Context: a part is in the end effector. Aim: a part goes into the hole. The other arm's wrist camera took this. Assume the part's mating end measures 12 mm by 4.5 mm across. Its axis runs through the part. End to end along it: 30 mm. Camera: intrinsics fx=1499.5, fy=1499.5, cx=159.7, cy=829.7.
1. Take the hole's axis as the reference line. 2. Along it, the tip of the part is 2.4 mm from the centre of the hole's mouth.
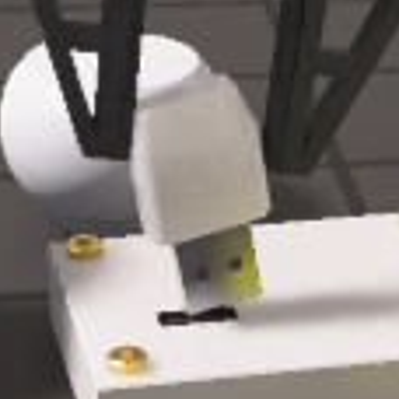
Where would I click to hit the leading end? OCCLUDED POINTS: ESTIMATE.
[222, 300]
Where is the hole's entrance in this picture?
[197, 316]
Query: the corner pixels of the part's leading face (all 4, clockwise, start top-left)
[182, 306], [256, 284], [263, 294], [188, 316]
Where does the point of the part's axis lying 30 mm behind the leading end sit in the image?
[182, 96]
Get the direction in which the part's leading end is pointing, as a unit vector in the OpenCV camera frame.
[0.22, 0.75, 0.63]
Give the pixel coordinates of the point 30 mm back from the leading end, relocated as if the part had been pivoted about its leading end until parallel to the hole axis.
[227, 95]
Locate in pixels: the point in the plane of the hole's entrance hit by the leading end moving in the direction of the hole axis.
[222, 315]
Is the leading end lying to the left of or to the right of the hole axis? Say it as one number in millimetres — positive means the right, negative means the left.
3.9
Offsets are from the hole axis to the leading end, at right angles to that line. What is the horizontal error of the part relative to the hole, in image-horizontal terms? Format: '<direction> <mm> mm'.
right 3.9 mm
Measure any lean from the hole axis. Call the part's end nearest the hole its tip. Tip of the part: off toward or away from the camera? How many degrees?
Toward, 4°
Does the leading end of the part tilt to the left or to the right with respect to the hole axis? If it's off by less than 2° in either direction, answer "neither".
Right
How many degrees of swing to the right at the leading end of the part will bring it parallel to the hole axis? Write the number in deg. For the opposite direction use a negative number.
-12
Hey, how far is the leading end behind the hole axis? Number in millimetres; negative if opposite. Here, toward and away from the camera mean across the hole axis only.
0.4
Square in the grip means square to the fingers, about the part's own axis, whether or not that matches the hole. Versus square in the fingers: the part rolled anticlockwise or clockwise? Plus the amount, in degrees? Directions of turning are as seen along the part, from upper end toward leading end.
Anticlockwise, 1°
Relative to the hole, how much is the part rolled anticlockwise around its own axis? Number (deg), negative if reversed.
0
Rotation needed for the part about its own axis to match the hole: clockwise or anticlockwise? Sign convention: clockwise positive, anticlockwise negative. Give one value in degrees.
0
